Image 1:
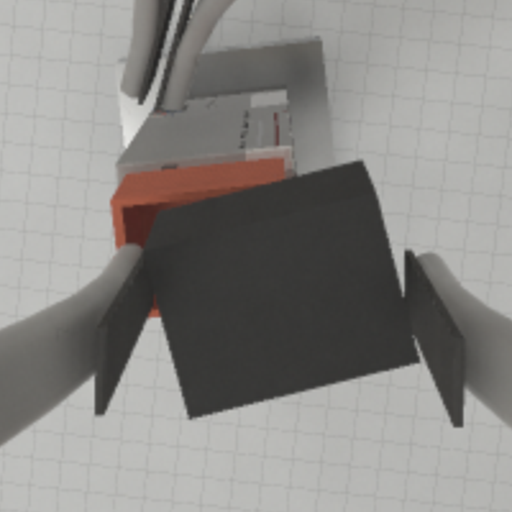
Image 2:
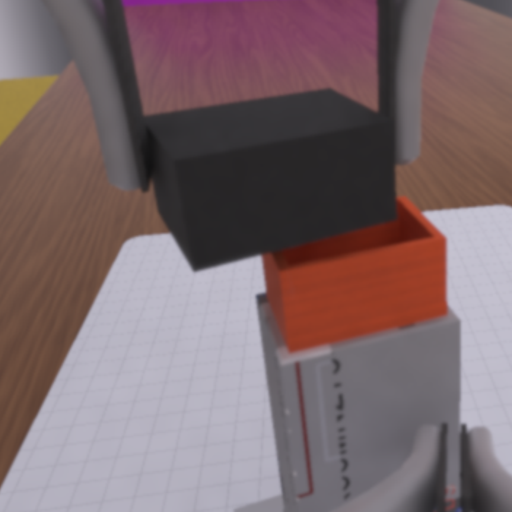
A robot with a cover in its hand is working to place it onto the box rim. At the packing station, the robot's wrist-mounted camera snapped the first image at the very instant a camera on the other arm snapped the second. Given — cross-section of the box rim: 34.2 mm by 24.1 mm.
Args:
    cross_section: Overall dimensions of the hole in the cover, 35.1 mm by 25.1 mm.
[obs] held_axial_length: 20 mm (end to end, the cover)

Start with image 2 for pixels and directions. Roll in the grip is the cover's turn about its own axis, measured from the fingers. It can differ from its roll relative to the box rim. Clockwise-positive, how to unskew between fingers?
+15.8°

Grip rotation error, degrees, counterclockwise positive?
+15.8°

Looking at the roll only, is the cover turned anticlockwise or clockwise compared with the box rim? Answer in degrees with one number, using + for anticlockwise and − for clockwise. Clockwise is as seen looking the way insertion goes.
8.3

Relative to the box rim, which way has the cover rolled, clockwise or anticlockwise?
Anticlockwise

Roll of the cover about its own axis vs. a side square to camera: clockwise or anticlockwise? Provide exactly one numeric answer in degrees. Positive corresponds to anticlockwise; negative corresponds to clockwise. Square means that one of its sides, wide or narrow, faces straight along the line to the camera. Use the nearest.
16.8

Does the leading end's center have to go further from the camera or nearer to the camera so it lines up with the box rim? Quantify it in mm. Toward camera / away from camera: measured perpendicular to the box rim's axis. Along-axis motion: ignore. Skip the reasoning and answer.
2.0 mm further
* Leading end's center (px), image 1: (280, 259)
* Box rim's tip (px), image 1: (204, 251)
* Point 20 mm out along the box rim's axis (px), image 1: (195, 295)
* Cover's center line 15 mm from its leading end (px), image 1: (281, 293)
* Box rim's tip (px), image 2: (349, 229)
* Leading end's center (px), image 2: (275, 217)
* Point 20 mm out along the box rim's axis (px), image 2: (343, 138)
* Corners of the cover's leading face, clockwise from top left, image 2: (158, 213), (336, 175), (397, 220), (193, 273)
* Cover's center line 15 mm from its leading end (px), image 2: (267, 145)
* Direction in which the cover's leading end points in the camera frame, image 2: [0.01, 0.91, 0.41]
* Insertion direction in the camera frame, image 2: [0.01, 0.91, 0.41]
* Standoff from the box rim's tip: 5.2 mm
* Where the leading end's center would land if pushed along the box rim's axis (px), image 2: (278, 240)
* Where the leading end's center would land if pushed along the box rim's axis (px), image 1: (279, 248)
